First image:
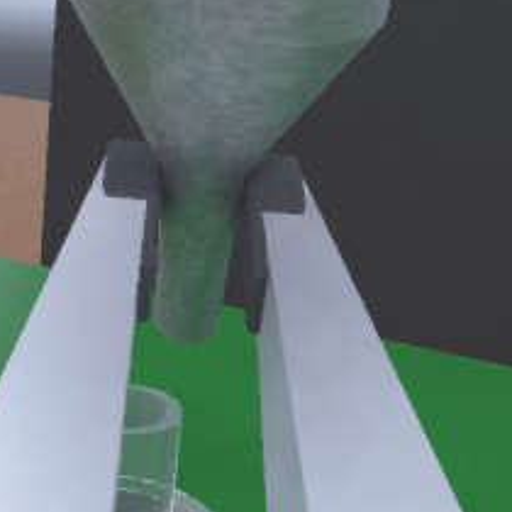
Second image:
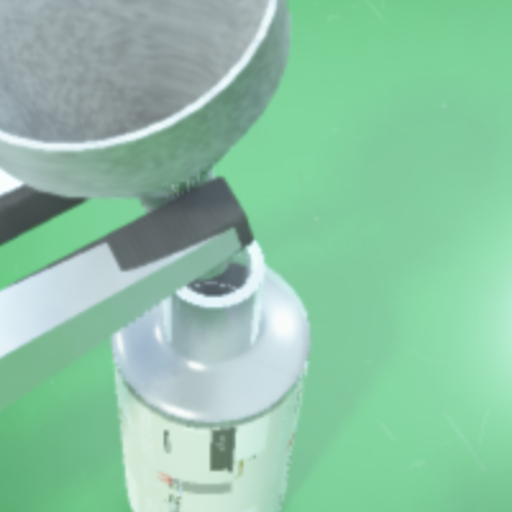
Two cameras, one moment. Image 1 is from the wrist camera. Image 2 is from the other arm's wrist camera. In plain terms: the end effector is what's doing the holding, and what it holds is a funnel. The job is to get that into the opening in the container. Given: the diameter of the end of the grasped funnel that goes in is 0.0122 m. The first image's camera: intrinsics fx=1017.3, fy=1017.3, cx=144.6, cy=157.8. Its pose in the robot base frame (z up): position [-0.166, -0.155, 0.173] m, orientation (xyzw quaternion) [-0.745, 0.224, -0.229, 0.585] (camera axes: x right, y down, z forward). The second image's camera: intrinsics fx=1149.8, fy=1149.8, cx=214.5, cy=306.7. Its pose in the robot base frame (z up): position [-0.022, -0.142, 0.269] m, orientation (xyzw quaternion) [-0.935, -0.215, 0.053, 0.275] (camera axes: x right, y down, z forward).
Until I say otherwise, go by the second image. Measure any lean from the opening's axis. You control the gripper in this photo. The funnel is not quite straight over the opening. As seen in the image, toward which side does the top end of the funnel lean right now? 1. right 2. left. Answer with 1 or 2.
2
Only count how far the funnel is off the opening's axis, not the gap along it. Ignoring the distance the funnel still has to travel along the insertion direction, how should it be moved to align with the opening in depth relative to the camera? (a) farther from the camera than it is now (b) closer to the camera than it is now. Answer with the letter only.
a
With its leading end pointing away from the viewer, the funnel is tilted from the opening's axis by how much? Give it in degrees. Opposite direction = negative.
7
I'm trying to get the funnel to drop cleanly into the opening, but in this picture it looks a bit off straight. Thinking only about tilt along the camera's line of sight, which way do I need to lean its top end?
Away from the camera
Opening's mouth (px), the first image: (126, 407)
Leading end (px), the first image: (185, 324)
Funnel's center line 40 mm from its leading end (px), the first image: (213, 84)
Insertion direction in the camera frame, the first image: [-0.08, 0.97, 0.21]
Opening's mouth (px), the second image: (213, 264)
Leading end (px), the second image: (203, 253)
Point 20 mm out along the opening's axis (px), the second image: (215, 196)
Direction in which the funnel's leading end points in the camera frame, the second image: [0.19, 0.43, 0.88]
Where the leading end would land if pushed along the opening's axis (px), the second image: (202, 311)
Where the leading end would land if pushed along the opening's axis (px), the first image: (176, 428)
